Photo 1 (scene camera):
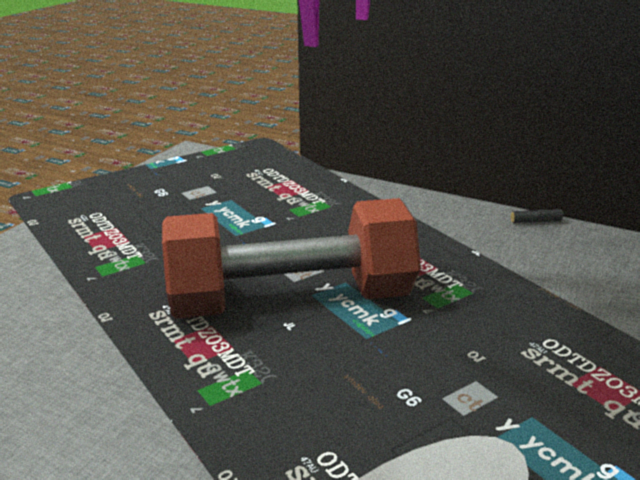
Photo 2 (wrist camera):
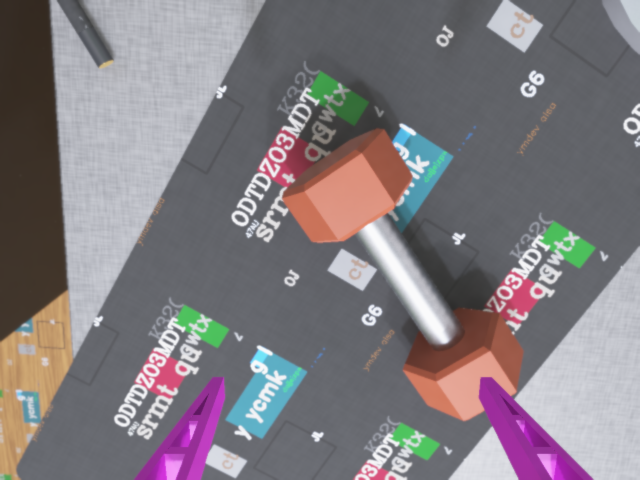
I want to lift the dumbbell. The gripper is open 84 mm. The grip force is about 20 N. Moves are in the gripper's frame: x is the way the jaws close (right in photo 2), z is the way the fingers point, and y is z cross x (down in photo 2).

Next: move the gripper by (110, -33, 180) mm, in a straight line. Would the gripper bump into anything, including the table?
No

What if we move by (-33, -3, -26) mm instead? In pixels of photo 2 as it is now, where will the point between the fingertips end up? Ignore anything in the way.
(239, 428)

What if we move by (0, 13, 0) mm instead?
(350, 422)

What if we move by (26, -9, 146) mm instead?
(381, 238)

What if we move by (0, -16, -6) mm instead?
(353, 352)

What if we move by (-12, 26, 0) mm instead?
(314, 454)

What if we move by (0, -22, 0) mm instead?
(352, 327)

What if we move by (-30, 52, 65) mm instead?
(280, 409)
